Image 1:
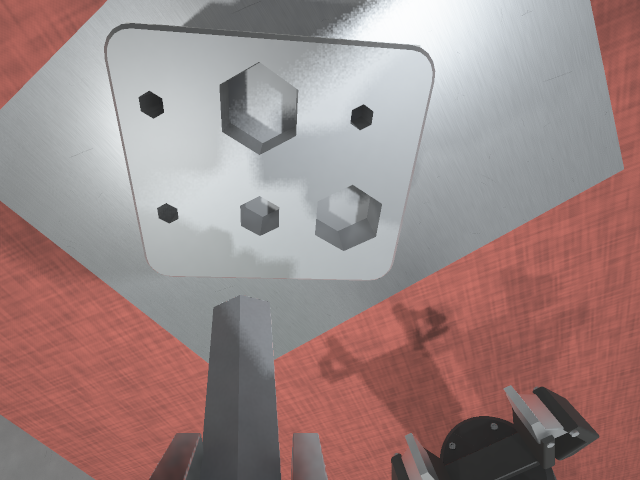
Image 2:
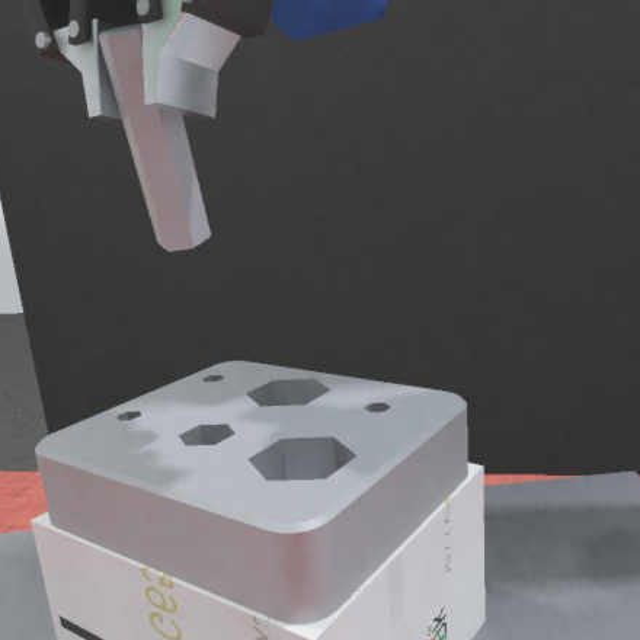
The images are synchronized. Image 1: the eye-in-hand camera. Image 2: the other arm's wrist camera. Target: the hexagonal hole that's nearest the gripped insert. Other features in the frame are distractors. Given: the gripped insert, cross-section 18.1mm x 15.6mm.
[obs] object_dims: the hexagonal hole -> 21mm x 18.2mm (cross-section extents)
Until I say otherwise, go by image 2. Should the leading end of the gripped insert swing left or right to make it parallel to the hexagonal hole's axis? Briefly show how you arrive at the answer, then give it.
Leading end at [184, 241]
50 mm back along its center line: [143, 83]
If it were straight, that would be at [163, 79]
The difference has a component of 20.1 px left
At about 3.4 px/mm, that's 20.1 / 3.4 = 5.9 mm
Its back end leans asin(5.9 / 50) = 7° that way, so its leading end points right
=> left
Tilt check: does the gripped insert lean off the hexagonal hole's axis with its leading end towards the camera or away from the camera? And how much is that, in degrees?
away, 14°
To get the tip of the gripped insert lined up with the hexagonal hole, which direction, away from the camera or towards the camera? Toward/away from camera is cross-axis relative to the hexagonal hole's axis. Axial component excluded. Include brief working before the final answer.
Image 2: leading end at [184, 241], hexagonal hole at [207, 434]
Image 1: leading end at [243, 310], hexagonal hole at [259, 216]
Let g be the gap along the axis, d the offset away from image 2's camera, and s the offset to the right in image 2
s ≈ 1.2 mm
In image 2 it looks 63.8 mm out along the axis: 0.92 g + 0.38 d = 63.8
In image 1 it looks -0.3 mm across the axis (right is positive): -0.83 d + 0.56 s = -0.3
Solving: g = 68.9 mm, d = 1.2 mm
=> towards
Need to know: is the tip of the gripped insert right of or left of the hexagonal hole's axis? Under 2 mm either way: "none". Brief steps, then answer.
Leading end at [184, 241], hexagonal hole at [207, 434]
Gap along the axis ≈ 68.5 mm
Pushed straight in, it lands at [210, 432]
Its miss has a component of 3.5 px right
Scale that way ≈ 2.85 px/mm
Offset = 3.5 / 2.85 = 1.2 mm
=> none
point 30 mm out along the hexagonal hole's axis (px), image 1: [254, 248]
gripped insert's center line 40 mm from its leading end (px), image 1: [242, 473]
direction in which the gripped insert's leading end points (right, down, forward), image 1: [-0.13, -0.69, 0.71]
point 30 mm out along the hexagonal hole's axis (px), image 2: [196, 354]
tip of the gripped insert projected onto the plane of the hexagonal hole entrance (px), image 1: [259, 213]
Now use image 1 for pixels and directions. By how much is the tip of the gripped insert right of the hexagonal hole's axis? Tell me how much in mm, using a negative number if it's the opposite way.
-0.3
